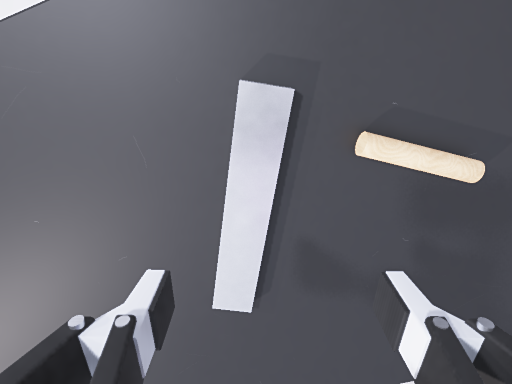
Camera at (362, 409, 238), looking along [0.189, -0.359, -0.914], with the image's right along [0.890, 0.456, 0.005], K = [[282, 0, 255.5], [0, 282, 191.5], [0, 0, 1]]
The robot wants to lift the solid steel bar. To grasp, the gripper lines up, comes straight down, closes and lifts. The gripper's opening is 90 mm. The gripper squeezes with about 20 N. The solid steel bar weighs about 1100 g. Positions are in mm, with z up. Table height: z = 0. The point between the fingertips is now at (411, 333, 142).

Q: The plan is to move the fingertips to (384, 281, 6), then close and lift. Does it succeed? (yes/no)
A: no

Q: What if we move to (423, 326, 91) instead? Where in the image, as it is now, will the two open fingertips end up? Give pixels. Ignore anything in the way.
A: (208, 243) and (352, 244)

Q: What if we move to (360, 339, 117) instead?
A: (90, 206) and (278, 208)

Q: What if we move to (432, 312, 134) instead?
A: (200, 321) and (377, 322)
